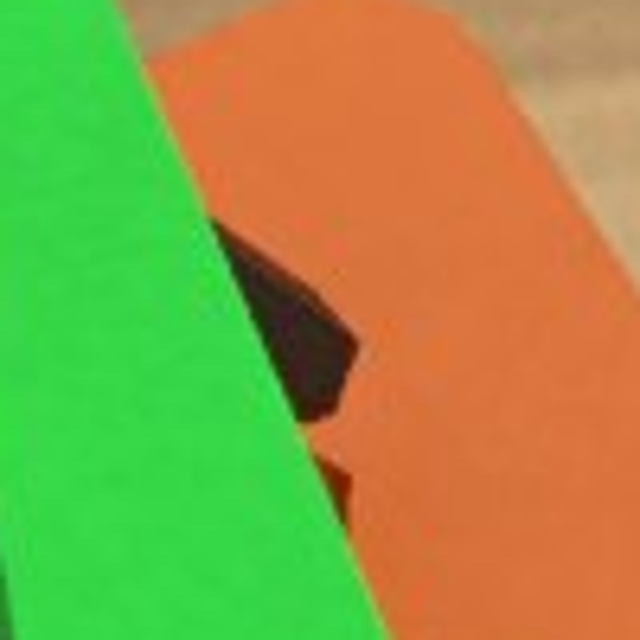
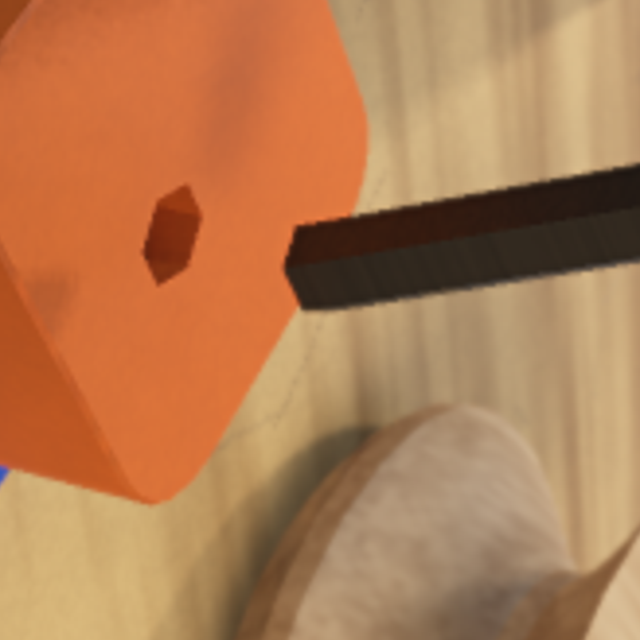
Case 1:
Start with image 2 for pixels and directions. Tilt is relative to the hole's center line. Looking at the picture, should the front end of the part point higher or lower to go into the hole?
higher
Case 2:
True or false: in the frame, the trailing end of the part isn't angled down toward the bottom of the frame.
True
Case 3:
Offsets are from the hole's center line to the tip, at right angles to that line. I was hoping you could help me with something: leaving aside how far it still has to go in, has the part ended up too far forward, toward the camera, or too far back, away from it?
back
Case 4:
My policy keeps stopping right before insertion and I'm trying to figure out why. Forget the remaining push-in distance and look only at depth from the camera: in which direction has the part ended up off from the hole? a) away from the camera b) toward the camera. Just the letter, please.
a
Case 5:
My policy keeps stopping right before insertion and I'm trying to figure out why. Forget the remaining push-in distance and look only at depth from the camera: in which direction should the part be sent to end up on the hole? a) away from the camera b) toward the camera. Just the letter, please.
b
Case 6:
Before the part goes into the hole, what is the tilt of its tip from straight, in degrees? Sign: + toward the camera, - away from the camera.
-16°
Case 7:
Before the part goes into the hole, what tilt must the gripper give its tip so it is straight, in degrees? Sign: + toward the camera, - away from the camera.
+16°
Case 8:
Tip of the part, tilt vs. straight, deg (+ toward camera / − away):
-16°
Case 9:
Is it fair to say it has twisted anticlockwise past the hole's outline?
No
